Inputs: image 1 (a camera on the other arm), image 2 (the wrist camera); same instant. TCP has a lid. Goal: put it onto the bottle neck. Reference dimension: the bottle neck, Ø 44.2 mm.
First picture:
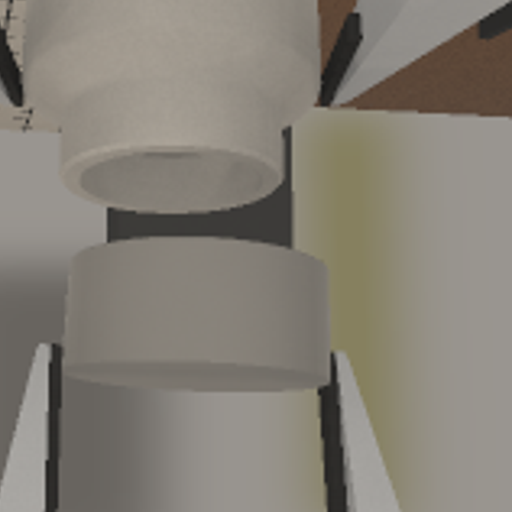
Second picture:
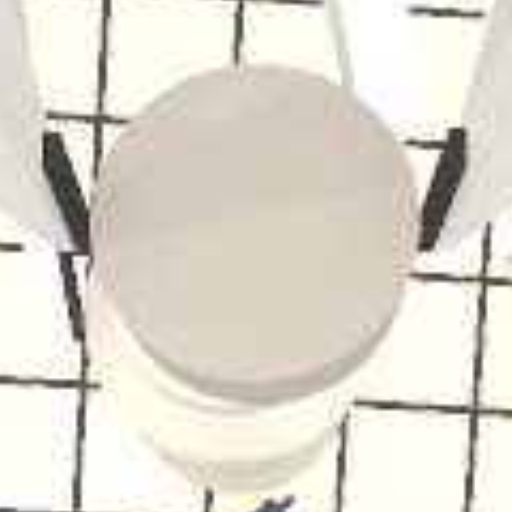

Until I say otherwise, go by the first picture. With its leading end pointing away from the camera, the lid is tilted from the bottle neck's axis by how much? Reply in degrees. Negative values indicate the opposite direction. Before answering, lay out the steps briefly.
If it were straight, the lid would be seen about 78° from end-on
It's seen about 77° from end-on
Its back end leans 78 - 77 = 1° nearer to the camera, so its leading end points further from the camera
Final answer: 1
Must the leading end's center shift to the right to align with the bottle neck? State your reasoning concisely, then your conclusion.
Leading end at (198, 271), bottle neck at (171, 183)
Gap along the axis ≈ 17.4 mm
Pushed straight on, it lands at (198, 185)
Its miss has a component of 27.0 px to the right
Scale that way ≈ 5.05 px/mm
Offset = 27.0 / 5.05 = 5.3 mm
Final answer: No
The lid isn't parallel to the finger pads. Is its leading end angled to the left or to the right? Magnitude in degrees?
Right, 2 degrees
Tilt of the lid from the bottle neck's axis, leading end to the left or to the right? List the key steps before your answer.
Leading end at (198, 271)
20 mm back along its center line: (195, 375)
If it were straight, that would be at (199, 375)
The difference has a component of 4.2 px to the left
At about 5.36 px/mm, that's 4.2 / 5.36 = 0.8 mm
Its back end leans asin(0.8 / 20) = 2° that way, so its leading end points to the right
Final answer: Right
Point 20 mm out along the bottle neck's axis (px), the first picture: (171, 283)
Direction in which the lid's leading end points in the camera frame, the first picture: [0.04, -0.96, 0.28]
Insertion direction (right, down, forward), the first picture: [0.00, -0.97, 0.26]
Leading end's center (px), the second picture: (259, 260)
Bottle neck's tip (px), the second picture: (229, 287)
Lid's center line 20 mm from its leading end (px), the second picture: (254, 220)
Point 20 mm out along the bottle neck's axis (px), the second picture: (226, 255)
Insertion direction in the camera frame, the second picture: [0.00, 0.13, 0.99]
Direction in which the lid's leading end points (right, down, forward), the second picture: [0.04, 0.15, 0.99]
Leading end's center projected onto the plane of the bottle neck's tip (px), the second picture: (259, 286)
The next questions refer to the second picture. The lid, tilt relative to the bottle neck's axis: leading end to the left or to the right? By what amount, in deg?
Right, 2 degrees
